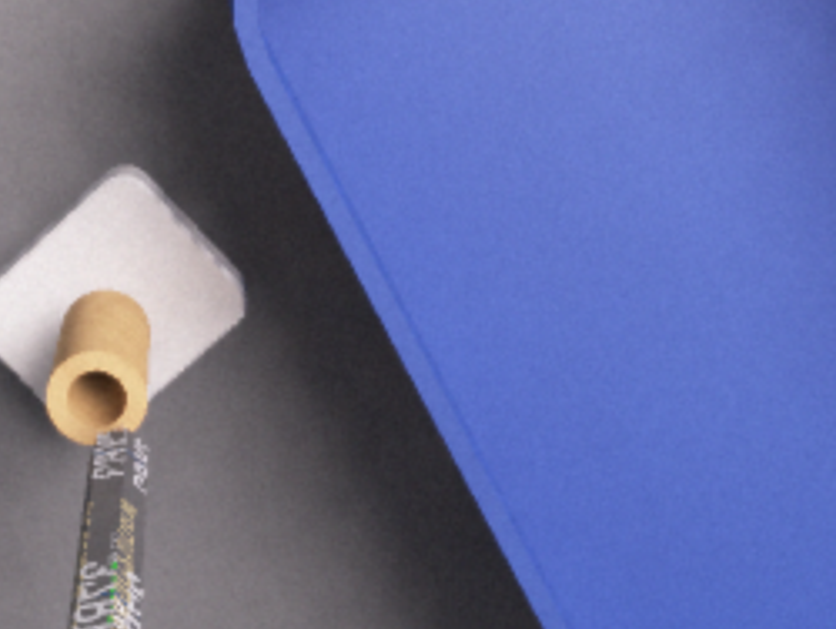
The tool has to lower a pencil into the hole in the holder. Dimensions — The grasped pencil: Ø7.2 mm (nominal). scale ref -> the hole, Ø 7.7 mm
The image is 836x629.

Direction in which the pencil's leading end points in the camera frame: [0.05, -0.34, 0.94]
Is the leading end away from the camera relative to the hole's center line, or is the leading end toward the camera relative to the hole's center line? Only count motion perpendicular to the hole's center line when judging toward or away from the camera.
Away
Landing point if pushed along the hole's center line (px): [121, 423]
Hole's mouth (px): [96, 399]
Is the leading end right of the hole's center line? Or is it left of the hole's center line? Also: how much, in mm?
Right, 3.4 mm
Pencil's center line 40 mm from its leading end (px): [108, 571]
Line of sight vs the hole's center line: 21°
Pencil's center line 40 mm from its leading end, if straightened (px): [108, 571]
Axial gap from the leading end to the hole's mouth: 1.2 mm
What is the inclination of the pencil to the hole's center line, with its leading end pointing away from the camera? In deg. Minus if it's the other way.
0
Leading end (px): [121, 426]
